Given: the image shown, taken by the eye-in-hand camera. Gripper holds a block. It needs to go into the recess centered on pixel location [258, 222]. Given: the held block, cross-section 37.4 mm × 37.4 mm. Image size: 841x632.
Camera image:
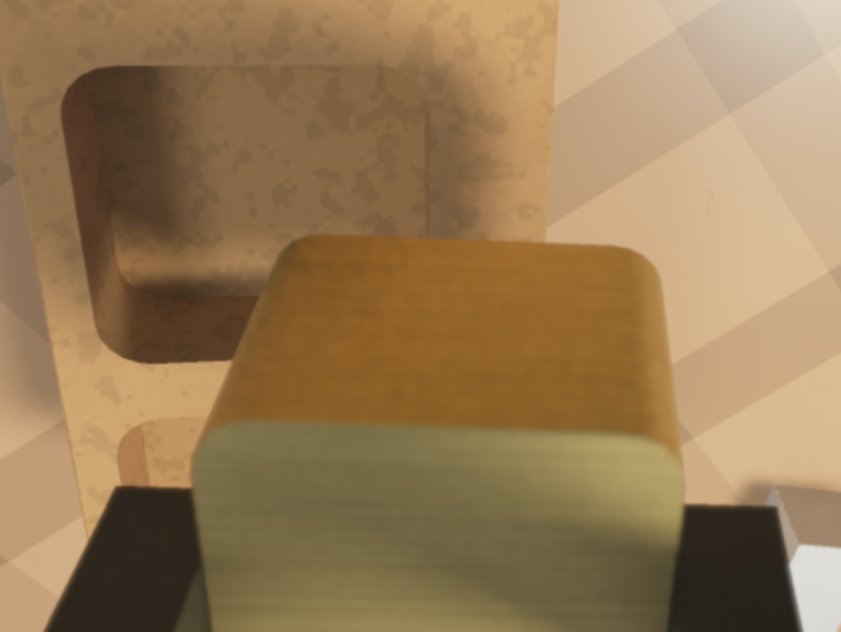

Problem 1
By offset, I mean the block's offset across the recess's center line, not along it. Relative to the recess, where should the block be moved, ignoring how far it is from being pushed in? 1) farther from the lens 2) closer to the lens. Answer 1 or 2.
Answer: 2
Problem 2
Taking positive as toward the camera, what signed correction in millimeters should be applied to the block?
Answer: +4.3 mm
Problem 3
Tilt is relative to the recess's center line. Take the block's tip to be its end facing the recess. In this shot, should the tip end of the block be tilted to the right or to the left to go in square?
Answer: It should be tilted to the left.
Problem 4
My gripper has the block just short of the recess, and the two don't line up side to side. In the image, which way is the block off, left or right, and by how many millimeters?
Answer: Right, 22.6 mm
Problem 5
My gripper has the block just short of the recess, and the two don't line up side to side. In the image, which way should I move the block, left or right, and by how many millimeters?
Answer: Left, 22.6 mm
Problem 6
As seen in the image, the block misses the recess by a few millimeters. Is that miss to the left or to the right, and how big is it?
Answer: To the right, 22.6 mm
